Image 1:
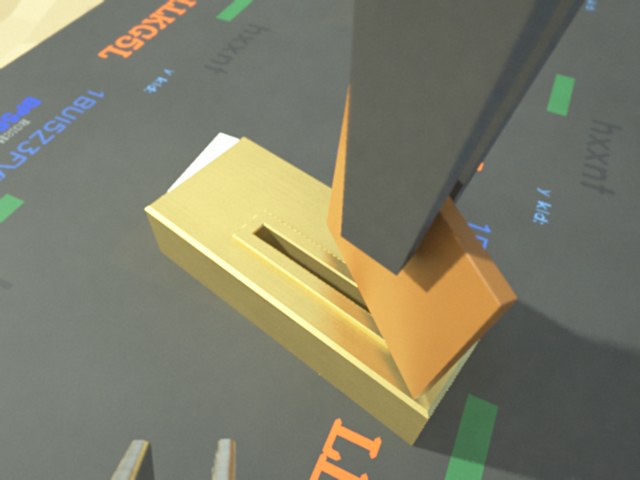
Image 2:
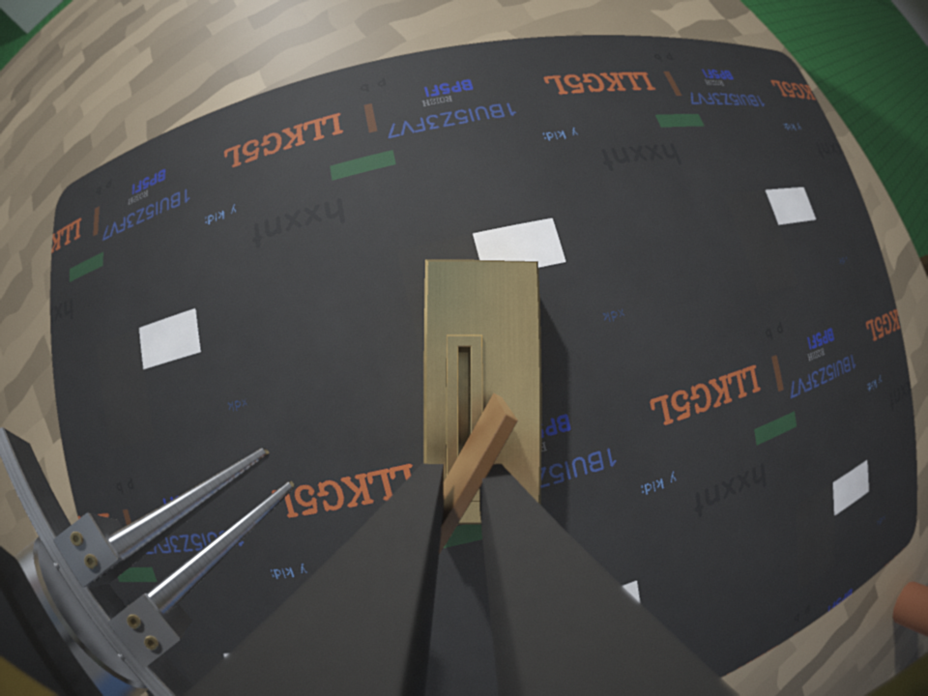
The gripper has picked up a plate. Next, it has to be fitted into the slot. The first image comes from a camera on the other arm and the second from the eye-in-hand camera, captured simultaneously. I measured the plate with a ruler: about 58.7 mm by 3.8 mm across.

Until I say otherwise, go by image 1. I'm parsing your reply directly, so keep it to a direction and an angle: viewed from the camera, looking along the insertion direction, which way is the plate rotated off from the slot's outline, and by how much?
clockwise 29°
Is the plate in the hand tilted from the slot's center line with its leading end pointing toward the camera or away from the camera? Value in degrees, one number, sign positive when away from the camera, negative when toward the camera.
5
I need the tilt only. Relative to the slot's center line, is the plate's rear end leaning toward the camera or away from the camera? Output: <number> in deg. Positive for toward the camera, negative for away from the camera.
5
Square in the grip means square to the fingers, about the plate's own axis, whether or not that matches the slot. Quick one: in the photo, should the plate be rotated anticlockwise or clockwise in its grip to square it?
It should be rotated anticlockwise in its grip.
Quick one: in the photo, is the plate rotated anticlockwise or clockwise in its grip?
It's rotated clockwise in its grip.
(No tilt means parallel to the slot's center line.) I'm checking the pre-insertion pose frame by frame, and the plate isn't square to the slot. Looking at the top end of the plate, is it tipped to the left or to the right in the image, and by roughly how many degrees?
To the right, about 4°
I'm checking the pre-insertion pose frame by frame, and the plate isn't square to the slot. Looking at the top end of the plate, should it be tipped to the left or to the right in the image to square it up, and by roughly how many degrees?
To the left, about 4°
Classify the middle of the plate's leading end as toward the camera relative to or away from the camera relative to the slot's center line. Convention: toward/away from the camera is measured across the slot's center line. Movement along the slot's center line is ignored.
Toward
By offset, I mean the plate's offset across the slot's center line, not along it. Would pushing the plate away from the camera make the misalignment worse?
No
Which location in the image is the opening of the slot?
(330, 276)
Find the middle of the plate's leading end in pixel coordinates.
(371, 301)
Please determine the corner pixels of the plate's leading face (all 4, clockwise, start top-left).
(326, 224), (336, 221), (426, 394), (413, 399)
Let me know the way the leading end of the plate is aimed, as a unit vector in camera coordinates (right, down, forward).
[-0.08, 0.54, 0.84]
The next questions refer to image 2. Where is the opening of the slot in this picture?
(464, 419)
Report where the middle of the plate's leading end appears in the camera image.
(462, 458)
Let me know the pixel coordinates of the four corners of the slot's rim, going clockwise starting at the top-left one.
(458, 346), (470, 346), (470, 490), (458, 490)
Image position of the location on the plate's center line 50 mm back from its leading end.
(459, 498)
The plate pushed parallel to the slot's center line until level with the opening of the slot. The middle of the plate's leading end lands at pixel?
(462, 456)
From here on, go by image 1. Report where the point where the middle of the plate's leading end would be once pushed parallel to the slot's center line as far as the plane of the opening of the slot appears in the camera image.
(370, 307)
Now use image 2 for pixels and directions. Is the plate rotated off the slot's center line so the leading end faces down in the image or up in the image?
Up
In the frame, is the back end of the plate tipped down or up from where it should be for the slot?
down
